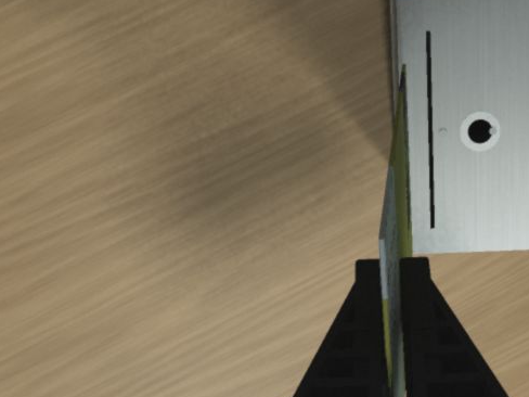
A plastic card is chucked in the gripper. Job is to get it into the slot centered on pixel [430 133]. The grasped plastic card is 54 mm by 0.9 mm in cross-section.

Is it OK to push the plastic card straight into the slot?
Not yet. Swing the plastic card's tail end 4° right and 10° up in the image, pivoting on its tip. Shift the plastic card 6.3 mm right and 6.4 mm up in the image. Then guide it straight in.
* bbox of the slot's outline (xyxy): [425, 34, 434, 225]
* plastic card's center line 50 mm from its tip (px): (399, 264)
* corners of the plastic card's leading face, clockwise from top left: (402, 69), (406, 69), (412, 247), (409, 247)
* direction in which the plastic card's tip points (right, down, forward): [0.07, -0.45, 0.89]

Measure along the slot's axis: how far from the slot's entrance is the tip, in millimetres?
Hard to tell from nearly end-on: probably 3 to 25 mm. A look from the side would help.
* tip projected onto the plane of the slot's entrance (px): (406, 156)
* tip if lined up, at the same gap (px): (432, 139)
